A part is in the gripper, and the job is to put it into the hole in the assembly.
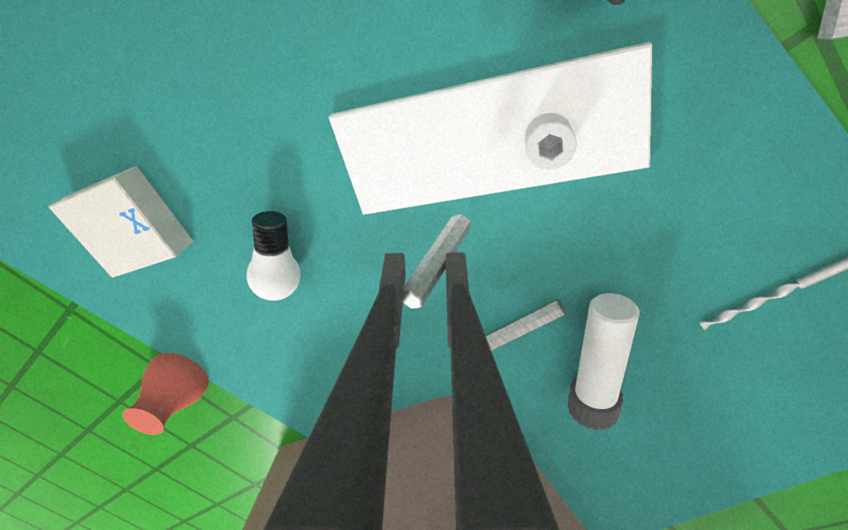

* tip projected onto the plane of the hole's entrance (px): (462, 213)

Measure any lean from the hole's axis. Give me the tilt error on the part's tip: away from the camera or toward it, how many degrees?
Toward the camera, 9°

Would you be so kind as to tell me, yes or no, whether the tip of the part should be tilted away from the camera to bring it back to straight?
Yes

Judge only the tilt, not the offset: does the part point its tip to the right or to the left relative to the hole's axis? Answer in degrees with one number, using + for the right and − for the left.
+19
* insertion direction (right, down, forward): [0.13, -0.55, 0.82]

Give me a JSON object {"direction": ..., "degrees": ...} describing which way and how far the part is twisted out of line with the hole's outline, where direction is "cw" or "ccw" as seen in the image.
{"direction": "cw", "degrees": 13}

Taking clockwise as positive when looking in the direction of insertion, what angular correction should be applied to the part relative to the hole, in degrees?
-13°
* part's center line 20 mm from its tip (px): (434, 264)

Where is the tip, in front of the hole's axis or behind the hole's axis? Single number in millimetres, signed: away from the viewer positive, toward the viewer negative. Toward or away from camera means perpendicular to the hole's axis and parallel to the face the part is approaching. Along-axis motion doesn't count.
+20.0

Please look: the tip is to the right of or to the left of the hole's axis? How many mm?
26.0 mm left
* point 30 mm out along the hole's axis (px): (563, 192)
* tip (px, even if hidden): (461, 222)
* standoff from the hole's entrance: 5.4 mm
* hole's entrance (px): (550, 147)
